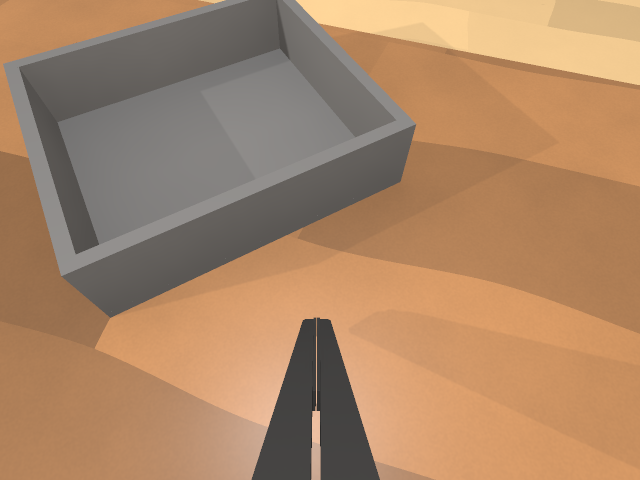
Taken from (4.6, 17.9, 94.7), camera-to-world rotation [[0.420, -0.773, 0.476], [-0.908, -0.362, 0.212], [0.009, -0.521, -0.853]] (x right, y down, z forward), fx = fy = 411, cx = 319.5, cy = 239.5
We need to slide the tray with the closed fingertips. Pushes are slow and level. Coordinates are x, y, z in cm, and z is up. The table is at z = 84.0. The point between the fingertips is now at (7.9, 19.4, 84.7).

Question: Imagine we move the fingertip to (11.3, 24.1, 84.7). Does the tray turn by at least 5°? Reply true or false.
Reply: false
